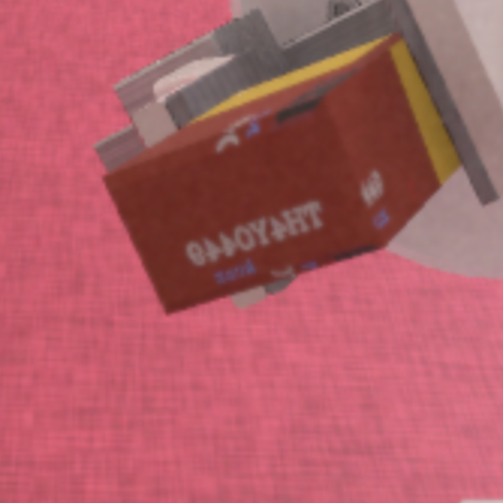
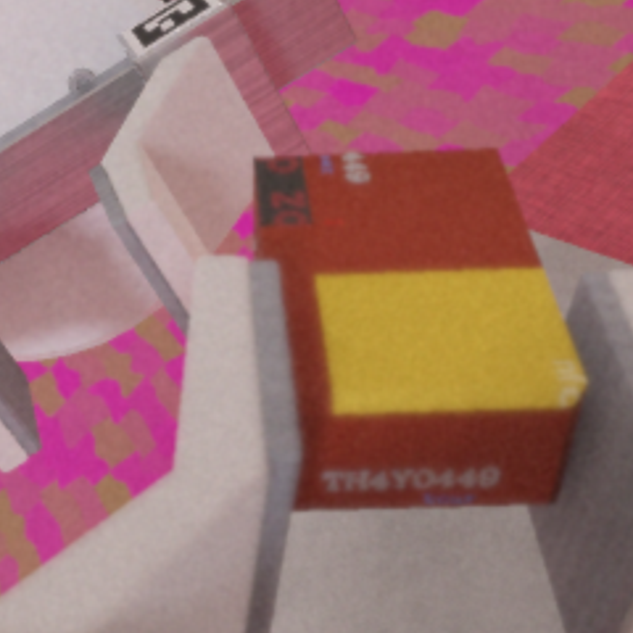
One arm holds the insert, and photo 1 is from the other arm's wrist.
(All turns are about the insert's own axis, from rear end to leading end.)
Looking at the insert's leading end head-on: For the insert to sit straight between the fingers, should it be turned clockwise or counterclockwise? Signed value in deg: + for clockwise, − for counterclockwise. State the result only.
-5
